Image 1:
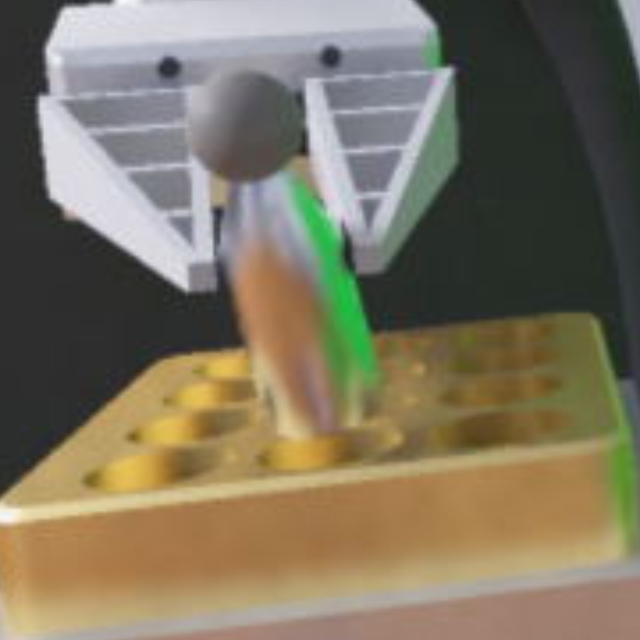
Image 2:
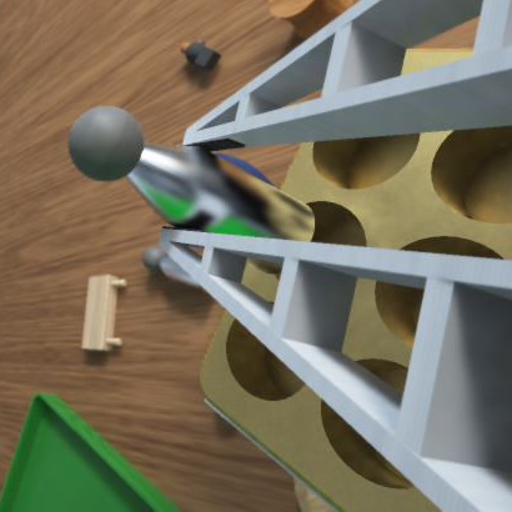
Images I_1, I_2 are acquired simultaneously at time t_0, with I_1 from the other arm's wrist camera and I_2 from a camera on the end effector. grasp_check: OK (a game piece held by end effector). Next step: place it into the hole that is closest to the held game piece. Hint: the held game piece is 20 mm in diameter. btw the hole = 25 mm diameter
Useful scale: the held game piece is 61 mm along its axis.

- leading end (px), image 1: x=326, y=406
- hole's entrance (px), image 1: x=329, y=447
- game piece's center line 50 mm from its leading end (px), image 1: x=249, y=141
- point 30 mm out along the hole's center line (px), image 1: x=309, y=276
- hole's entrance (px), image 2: x=313, y=247
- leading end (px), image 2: x=284, y=238
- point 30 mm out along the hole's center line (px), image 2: x=239, y=215
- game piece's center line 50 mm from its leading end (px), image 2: x=115, y=149
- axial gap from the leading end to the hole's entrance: 8.0 mm
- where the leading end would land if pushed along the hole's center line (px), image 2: x=302, y=246
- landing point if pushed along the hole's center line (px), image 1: x=332, y=451

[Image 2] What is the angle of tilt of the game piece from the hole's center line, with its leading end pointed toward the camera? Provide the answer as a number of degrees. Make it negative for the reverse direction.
20

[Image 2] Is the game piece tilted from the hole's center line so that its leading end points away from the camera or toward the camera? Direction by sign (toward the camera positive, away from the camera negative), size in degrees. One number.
20

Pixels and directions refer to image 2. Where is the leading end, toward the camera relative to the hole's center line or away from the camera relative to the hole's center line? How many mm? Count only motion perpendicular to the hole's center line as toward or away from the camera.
away, 3.0 mm

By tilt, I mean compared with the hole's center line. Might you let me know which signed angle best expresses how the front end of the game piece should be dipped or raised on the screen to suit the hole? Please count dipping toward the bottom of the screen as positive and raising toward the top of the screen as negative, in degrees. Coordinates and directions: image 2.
-4°
